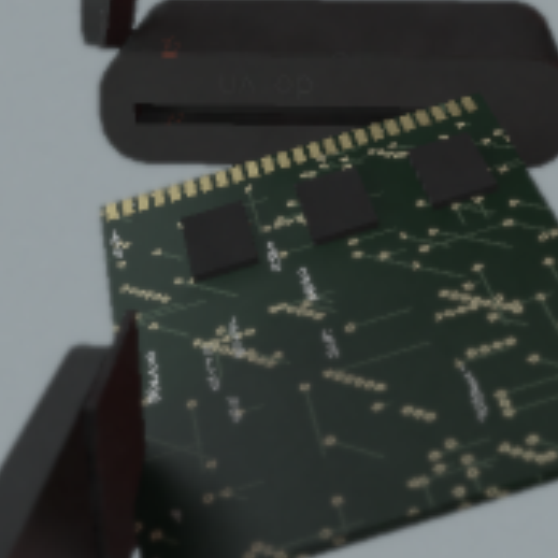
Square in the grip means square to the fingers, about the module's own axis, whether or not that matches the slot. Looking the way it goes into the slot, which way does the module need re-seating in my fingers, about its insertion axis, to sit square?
Clockwise
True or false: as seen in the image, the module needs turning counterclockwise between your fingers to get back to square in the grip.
False
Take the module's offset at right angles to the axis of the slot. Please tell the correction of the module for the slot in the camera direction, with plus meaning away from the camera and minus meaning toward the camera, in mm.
+4 mm
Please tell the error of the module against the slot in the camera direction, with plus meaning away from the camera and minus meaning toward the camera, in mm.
-4 mm
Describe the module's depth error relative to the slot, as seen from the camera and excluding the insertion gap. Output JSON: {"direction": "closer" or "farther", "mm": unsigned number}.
{"direction": "closer", "mm": 4}
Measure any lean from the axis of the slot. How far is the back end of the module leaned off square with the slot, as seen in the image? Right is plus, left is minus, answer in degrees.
15°
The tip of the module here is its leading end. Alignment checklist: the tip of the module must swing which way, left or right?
right
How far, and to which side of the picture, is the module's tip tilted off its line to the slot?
15° to the left
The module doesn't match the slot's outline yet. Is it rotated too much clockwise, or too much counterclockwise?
It's rotated too much counterclockwise.
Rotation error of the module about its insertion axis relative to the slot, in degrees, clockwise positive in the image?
-14
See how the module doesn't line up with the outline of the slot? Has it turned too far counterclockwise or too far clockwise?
counterclockwise
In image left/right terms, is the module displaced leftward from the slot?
Yes
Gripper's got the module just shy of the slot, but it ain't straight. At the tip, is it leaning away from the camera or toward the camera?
Toward
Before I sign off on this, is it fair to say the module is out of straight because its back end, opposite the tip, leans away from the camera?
Yes
